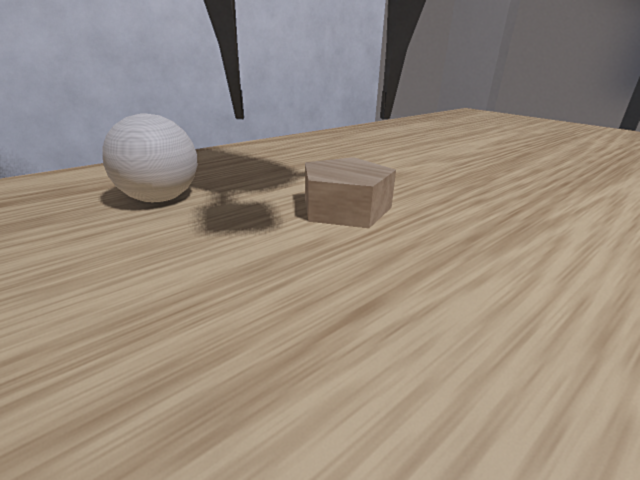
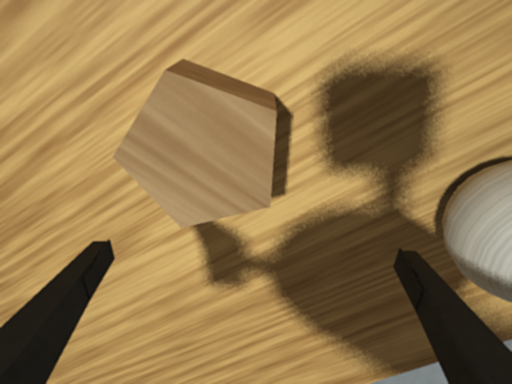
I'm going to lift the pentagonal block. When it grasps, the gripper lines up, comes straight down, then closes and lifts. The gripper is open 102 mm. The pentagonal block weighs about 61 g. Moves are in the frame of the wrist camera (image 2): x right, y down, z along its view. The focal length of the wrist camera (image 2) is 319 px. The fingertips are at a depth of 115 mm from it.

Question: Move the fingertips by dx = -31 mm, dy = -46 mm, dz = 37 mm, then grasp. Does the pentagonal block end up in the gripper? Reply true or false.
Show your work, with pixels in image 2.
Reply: Open fingertips: [82, 138] and [296, 145]
Their height above the table: 9 mm
Way in: clear.
The fingers overlap it by 22 mm from their tips.
Width at the pads: 66 mm
Once gripped, the pads press on it head-on.
Weight: about 61 g
Center of mass: [206, 146], 5 mm horizontally from the middle of where it's gripped
The pads can hold that.
Answer: true

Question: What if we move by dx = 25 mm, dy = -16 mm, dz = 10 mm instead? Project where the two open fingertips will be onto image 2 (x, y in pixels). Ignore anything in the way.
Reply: [188, 204] and [448, 212]

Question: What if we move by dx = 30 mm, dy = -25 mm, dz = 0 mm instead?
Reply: [195, 180] and [478, 188]

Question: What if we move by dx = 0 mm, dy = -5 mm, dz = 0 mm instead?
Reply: [112, 236] and [395, 245]

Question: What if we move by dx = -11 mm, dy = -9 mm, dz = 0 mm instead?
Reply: [82, 223] and [365, 232]

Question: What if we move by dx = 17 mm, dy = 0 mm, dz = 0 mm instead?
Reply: [160, 249] and [442, 257]

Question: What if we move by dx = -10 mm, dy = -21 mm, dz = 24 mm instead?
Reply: [114, 191] and [348, 198]

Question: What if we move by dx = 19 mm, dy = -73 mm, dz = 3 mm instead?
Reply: [167, 50] and [442, 59]
